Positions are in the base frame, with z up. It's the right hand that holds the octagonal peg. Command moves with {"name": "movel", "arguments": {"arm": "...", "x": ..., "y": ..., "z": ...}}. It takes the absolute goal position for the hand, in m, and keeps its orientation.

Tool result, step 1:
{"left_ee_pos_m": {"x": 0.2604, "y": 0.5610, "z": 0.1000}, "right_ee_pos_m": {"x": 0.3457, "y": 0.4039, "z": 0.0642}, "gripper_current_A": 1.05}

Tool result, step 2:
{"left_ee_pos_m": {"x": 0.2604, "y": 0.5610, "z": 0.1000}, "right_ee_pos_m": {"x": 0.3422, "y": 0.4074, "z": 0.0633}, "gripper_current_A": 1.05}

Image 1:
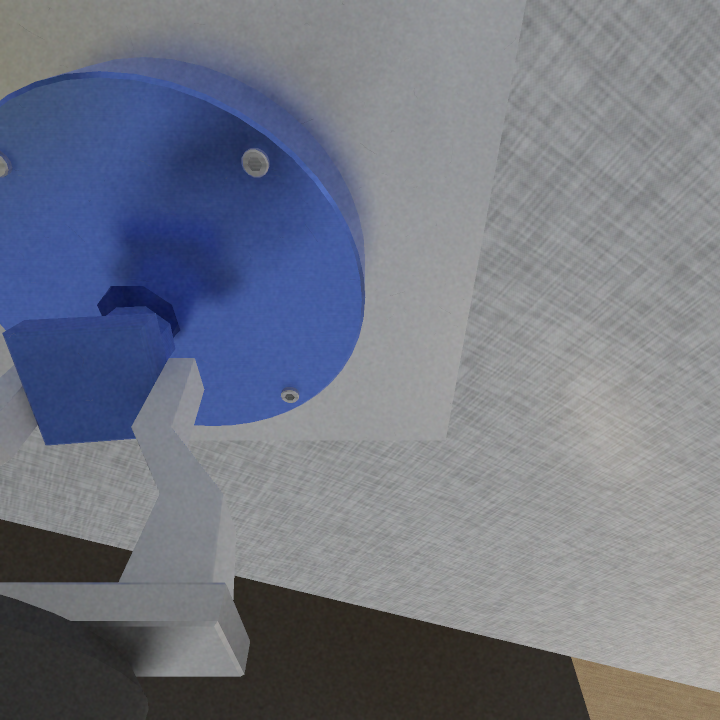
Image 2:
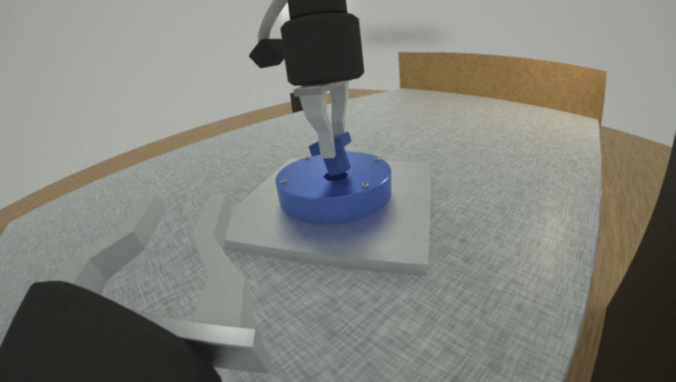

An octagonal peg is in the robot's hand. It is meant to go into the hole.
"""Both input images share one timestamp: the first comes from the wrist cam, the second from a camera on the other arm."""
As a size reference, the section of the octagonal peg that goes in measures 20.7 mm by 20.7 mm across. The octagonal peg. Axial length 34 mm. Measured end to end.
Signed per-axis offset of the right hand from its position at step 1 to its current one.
{"x": -0.0035, "y": 0.0035, "z": -0.0009}
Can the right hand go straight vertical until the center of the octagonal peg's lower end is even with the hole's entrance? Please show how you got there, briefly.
Now at {"x": 0.3422, "y": 0.4074, "z": 0.0633}
Move by {"x": 0.0000, "y": 0.0000, "z": -0.0047}
x: 0.3422 + 0.0000 = 0.3422
y: 0.4074 + 0.0000 = 0.4074
z: 0.0633 - 0.0047 = 0.0586
=> {"name": "movel", "arguments": {"arm": "right", "x": 0.3422, "y": 0.4074, "z": 0.0586}}
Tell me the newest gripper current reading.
1.05 A
